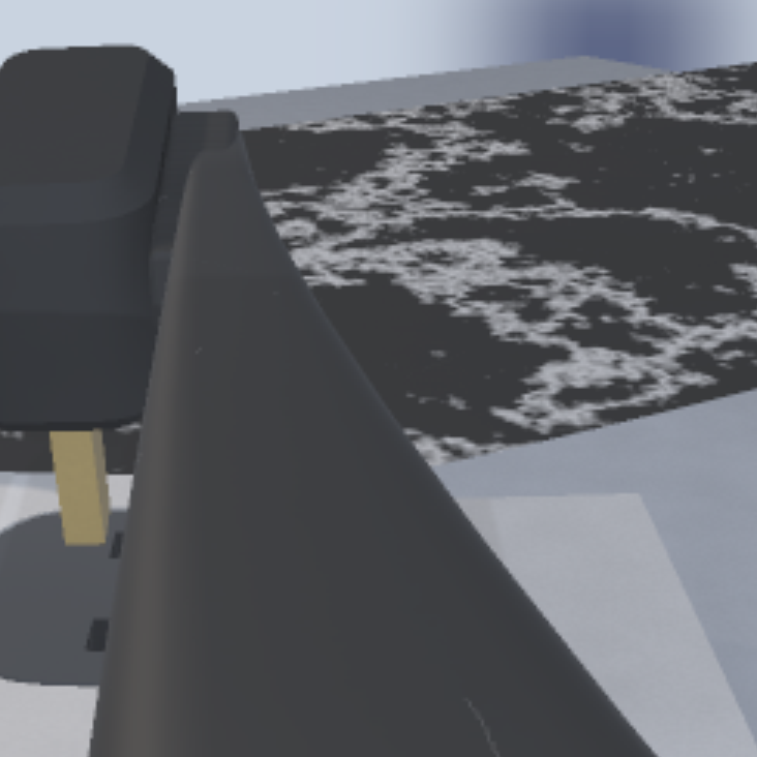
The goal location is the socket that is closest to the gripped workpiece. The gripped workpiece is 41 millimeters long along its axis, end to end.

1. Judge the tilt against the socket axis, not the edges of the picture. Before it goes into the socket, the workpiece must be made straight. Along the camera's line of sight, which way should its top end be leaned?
Away from the camera
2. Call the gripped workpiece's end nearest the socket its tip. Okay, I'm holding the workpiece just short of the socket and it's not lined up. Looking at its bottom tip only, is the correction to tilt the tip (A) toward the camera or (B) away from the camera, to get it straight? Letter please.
A
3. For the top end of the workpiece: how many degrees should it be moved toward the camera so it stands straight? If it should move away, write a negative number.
-11°
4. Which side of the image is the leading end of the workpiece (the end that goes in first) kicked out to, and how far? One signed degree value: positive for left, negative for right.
-3°
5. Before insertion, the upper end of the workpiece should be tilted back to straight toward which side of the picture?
Right
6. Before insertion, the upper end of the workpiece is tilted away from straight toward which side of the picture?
Left
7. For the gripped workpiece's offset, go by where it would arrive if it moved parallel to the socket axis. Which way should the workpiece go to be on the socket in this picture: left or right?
right
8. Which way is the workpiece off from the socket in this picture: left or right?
left
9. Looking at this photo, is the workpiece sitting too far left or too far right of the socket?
It's sitting too far left.
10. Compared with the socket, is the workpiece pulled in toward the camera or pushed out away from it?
Pulled in
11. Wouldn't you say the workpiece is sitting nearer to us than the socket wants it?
Yes
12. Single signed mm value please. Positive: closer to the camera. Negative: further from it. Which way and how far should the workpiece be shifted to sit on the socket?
-2
